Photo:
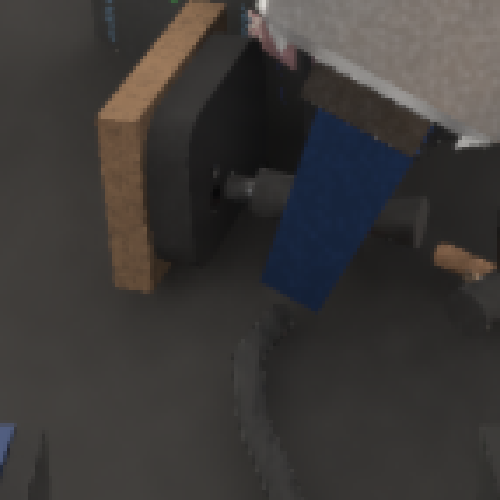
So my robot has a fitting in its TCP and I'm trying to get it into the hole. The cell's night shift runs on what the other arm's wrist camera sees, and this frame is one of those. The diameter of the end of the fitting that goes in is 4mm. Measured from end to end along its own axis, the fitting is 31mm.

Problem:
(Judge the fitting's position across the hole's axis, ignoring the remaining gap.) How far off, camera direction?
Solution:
3.1 mm too far from the camera.
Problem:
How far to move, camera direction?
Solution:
3.1 mm toward the camera.
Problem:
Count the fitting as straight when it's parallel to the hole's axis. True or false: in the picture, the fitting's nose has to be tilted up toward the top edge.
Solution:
False
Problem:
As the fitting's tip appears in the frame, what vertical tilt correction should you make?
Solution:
Tip tilted down
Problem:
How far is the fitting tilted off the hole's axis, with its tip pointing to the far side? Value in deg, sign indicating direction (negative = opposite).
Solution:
1
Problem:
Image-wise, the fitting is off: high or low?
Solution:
High
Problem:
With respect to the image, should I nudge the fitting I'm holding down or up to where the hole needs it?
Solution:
down
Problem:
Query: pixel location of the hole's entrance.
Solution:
(215, 199)
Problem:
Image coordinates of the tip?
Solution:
(229, 186)
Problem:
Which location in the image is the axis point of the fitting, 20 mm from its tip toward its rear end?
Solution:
(350, 209)
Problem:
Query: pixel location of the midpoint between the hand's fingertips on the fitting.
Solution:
(321, 242)
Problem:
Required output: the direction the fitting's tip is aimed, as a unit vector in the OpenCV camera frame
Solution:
[-0.94, -0.20, 0.29]
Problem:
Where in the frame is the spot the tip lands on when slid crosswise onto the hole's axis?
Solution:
(221, 200)
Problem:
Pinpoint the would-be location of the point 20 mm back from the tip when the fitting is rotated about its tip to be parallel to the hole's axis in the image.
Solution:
(351, 202)
